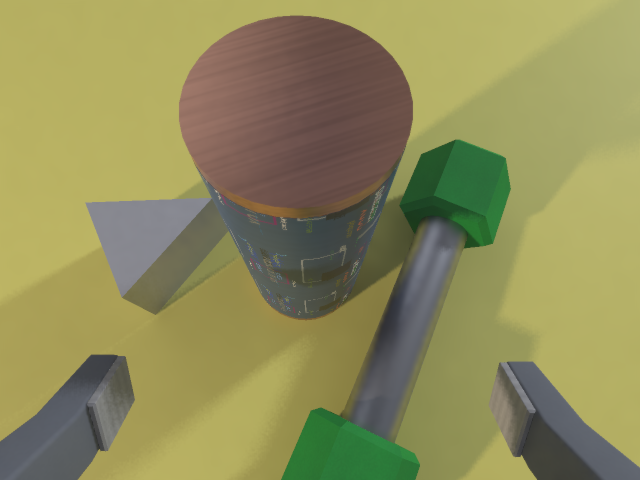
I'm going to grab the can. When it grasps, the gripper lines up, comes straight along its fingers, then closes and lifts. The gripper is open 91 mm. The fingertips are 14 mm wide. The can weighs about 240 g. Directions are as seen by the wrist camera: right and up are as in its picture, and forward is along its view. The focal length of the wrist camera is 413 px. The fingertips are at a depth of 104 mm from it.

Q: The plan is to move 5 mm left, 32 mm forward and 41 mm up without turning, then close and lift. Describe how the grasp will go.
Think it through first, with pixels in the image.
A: Open fingertips: (161, 220) and (439, 226)
Their height above the table: 86 mm
Way in: clear.
The fingers overlap it by 31 mm from their tips.
Width at the pads: 51 mm
Once gripped, the pads press on it about 10° from head-on.
Weight: about 240 g
Center of mass: (303, 219)
The pads can hold that.
Answer: It's held firmly, and lifts cleanly.

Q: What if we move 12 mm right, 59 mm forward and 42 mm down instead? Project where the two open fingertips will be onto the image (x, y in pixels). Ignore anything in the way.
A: (229, 434) and (459, 437)
